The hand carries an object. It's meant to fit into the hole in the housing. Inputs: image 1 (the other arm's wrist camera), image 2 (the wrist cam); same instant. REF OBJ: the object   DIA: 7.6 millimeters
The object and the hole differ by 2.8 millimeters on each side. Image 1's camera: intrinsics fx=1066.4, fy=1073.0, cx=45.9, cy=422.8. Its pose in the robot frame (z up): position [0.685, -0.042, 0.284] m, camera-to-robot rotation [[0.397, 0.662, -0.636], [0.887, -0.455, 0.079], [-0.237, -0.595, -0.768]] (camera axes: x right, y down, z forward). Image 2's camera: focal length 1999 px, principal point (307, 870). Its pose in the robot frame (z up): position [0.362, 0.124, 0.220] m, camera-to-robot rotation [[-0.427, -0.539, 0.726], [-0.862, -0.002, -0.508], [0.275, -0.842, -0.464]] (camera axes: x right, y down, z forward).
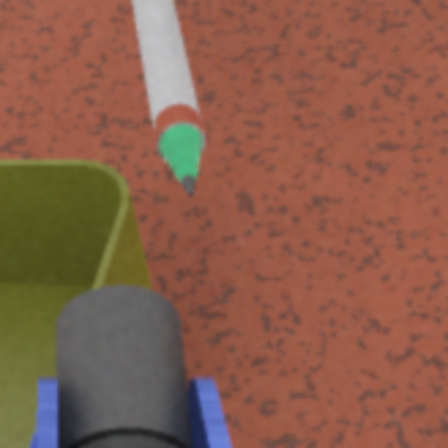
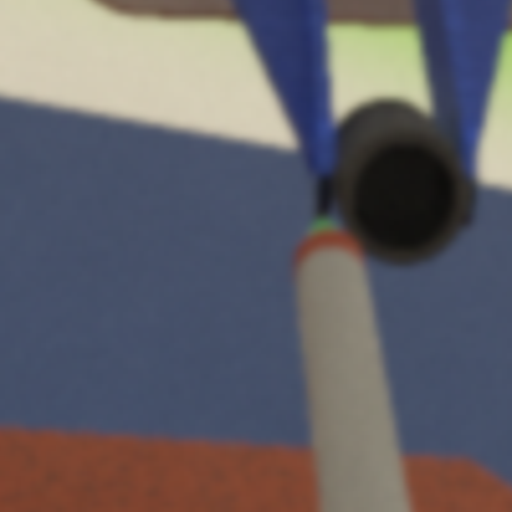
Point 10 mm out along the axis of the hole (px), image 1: (115, 272)
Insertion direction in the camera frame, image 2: [-0.04, -0.46, 0.89]
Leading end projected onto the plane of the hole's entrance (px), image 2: (312, 184)
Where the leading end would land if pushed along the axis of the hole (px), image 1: (205, 320)
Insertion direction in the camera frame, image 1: [0.00, 0.81, -0.58]
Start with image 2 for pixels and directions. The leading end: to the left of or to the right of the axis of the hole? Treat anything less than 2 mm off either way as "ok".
Left
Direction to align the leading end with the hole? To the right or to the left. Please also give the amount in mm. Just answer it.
12 mm right
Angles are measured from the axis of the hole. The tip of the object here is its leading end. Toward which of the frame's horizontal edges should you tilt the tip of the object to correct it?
Toward the bottom edge
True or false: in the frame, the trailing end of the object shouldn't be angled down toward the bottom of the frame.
True
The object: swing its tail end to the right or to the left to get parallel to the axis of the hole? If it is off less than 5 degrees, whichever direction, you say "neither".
neither
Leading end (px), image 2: (321, 218)
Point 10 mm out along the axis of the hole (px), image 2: (411, 211)
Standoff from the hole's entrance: 25 mm
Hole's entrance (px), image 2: (404, 197)
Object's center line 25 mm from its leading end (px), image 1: (174, 110)
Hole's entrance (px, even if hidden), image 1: (118, 326)
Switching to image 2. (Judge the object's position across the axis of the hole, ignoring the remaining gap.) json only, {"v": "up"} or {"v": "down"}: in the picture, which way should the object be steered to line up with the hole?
{"v": "down"}
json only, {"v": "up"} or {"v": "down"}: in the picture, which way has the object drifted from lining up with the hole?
{"v": "up"}
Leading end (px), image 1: (191, 194)
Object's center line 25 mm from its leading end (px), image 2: (333, 299)
